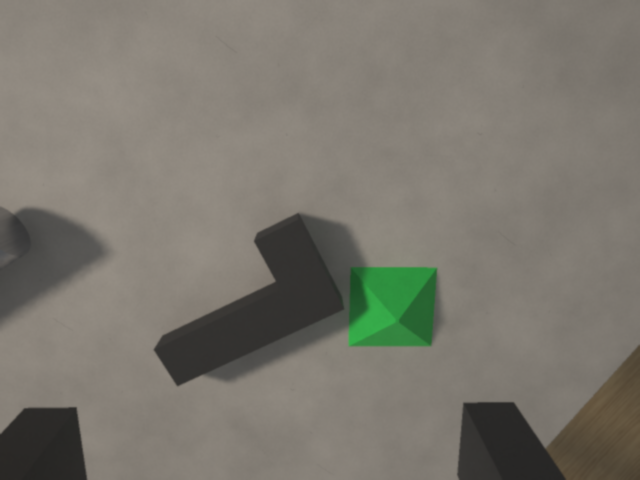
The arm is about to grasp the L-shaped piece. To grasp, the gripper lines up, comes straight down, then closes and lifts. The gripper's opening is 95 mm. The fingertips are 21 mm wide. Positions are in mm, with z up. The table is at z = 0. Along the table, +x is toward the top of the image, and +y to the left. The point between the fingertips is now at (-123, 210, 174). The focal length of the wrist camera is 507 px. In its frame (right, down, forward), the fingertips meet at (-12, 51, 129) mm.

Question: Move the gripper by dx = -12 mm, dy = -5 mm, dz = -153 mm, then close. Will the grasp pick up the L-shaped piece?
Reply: No.
